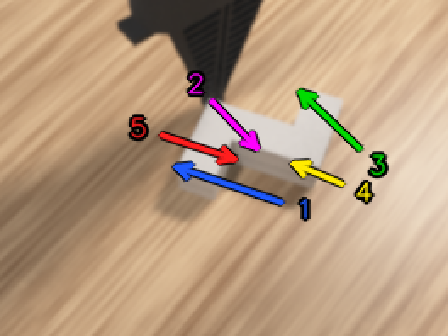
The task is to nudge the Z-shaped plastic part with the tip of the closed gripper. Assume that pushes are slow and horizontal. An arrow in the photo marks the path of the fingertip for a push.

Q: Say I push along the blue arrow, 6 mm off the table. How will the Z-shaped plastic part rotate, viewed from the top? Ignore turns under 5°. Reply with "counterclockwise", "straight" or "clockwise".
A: clockwise

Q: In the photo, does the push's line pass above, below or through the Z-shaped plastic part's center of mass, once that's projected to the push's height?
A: Below it

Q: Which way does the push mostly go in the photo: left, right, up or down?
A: left

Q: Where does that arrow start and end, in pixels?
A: From (281, 202) to (176, 166)
